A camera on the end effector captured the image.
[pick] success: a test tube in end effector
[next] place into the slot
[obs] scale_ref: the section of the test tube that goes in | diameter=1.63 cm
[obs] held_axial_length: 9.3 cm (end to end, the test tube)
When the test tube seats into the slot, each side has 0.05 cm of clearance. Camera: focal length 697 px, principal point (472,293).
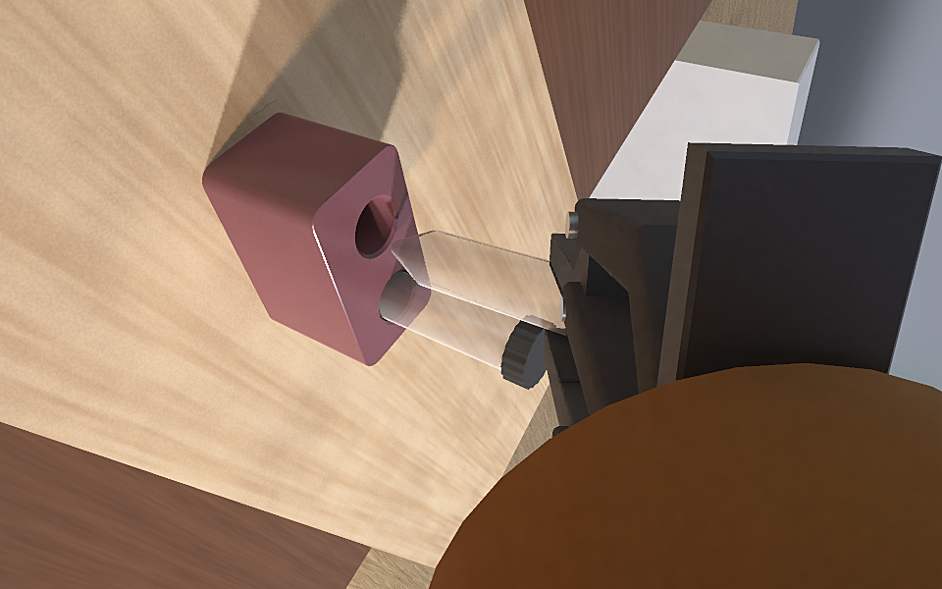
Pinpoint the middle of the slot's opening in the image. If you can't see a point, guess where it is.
(377,227)
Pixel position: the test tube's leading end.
(396,247)
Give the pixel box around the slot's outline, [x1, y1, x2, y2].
[357, 197, 396, 255]
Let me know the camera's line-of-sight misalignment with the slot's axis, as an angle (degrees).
54°
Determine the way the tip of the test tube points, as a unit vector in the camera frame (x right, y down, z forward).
[-0.74, -0.25, 0.62]
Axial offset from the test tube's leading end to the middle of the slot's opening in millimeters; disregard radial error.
4.2 mm
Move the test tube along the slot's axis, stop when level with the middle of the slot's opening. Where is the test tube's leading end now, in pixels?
(385,243)
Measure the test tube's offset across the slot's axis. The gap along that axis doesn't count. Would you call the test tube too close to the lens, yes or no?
No
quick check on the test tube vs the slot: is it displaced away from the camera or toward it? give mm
away from the camera, 6.5 mm
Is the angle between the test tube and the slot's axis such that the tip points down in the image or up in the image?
Down
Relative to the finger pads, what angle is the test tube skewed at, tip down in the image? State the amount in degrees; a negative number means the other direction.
0
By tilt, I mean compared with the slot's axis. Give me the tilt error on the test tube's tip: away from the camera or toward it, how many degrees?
Away from the camera, 12°
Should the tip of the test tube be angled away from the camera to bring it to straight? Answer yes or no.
no
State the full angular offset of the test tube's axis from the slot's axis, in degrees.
12°
